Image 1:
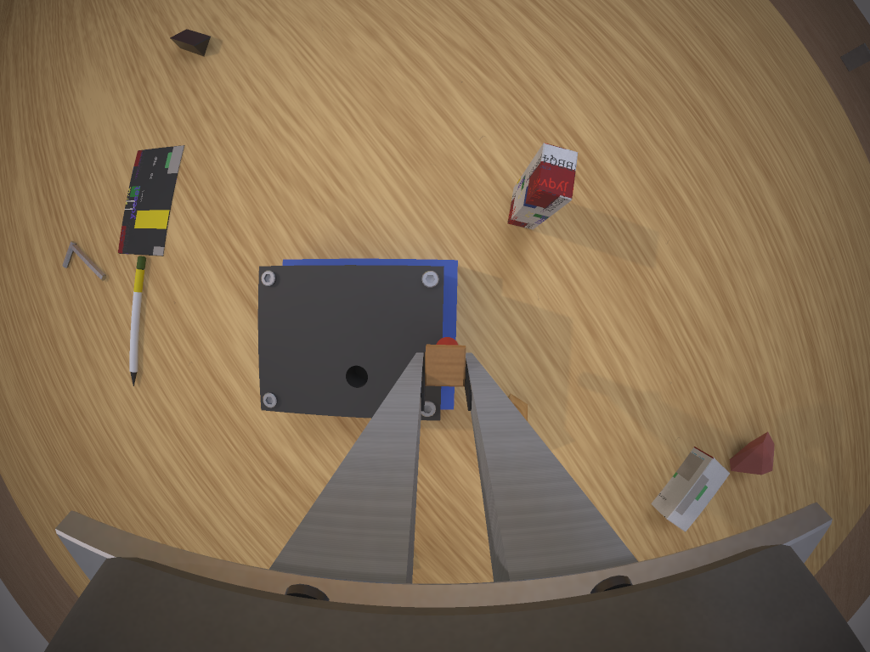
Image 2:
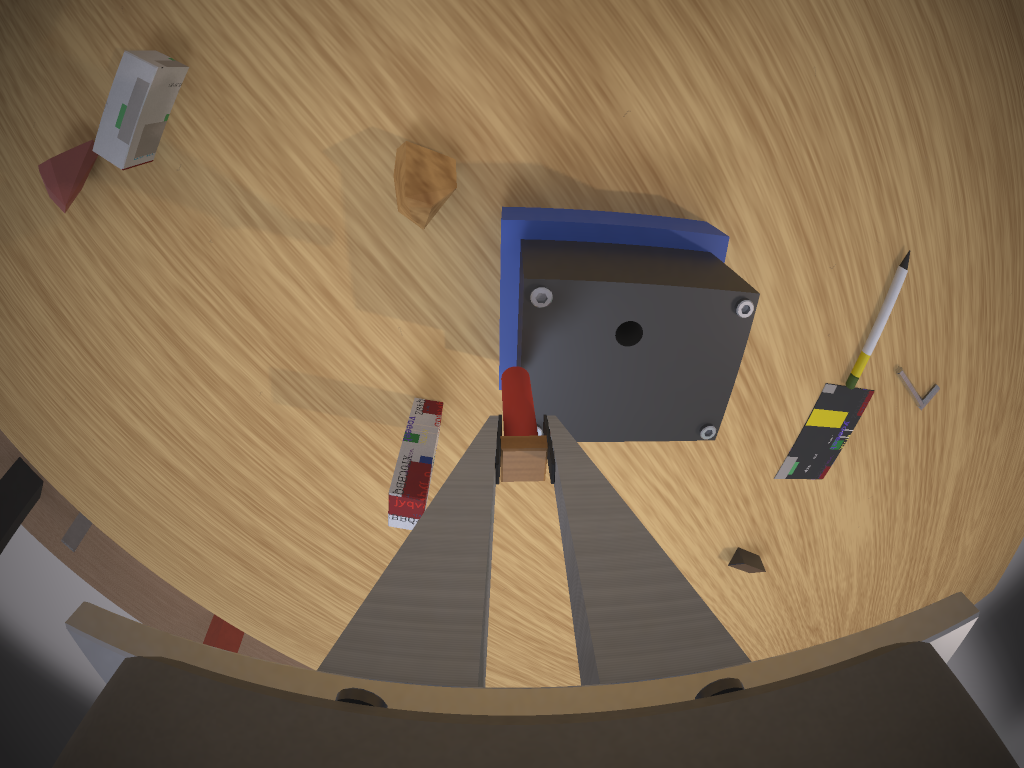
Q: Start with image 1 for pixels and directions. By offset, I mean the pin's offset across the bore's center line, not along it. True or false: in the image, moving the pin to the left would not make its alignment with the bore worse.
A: True
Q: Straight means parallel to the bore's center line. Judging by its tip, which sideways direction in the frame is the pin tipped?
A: Right
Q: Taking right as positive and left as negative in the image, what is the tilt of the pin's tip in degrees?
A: 2.3°
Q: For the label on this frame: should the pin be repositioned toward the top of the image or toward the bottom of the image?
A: Bottom
